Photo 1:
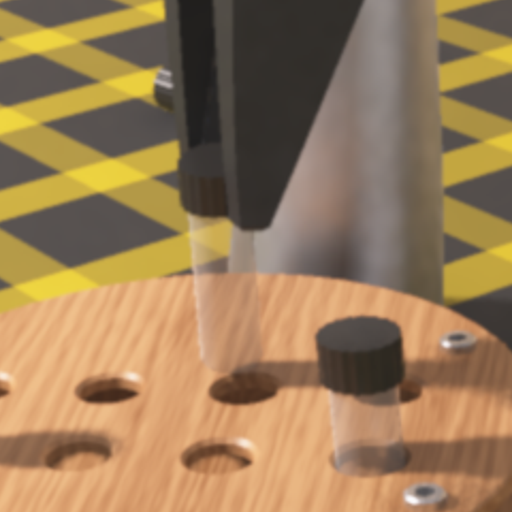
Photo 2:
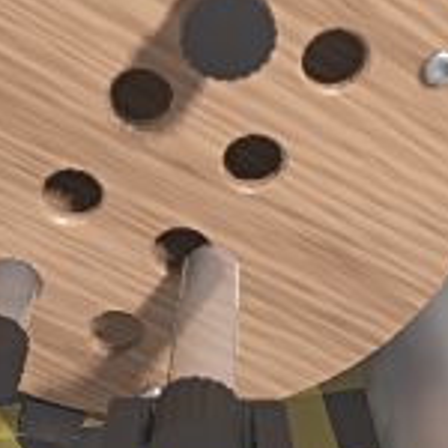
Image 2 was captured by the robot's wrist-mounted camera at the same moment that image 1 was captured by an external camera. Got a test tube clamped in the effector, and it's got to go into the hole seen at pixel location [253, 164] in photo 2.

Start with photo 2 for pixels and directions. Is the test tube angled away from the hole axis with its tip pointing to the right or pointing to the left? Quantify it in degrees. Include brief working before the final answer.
Tip at [211, 266]
30 mm back along its center line: [200, 395]
If it were straight, that would be at [221, 396]
The difference has a component of 21.0 px to the left
At about 6.5 px/mm, that's 21.0 / 6.5 = 3.2 mm
Its rear end leans asin(3.2 / 30) = 6° that way, so its tip points to the right
Answer: 6 degrees right
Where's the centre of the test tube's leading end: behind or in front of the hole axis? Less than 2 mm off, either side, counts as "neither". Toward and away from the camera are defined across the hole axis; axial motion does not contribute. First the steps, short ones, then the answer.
Photo 2: tip at [211, 266], hole at [253, 164]
Photo 1: tip at [231, 359], hole at [109, 387]
Let g be the gap along the axis, d the offset away from photo 2's camera, and s the offset to the right in photo 2
s ≈ -10.2 mm
In photo 2 it looks 17.8 mm out along the axis: 0.54 g + 0.84 d + 0.06 s = 17.8
In photo 1 it looks 2.3 mm out along the axis: 0.9 g + 0.18 d + 0.4 s = 2.3
Solving: g = 3.1 mm, d = 19.9 mm
Answer: Behind
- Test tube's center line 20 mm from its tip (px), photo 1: [224, 262]
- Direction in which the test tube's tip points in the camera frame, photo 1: [0.17, 0.87, 0.46]
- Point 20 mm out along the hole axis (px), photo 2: [266, 230]
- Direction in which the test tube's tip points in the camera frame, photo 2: [0.08, -0.39, 0.92]
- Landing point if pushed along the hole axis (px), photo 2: [211, 255]
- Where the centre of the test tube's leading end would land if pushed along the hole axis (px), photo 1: [233, 375]
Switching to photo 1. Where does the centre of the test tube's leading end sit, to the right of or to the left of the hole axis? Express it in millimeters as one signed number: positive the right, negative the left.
22.3
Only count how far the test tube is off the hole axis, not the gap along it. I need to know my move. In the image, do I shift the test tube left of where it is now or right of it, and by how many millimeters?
Left of it, 22.3 mm
